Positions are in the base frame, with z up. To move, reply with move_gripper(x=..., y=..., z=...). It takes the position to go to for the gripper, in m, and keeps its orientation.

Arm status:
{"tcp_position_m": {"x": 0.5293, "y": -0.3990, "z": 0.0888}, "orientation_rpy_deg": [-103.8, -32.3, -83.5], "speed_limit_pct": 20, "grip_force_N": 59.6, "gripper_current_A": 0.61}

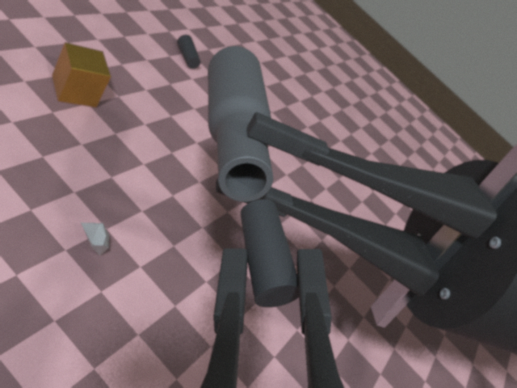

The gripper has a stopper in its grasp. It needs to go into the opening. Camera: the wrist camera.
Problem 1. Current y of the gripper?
-0.3990 m
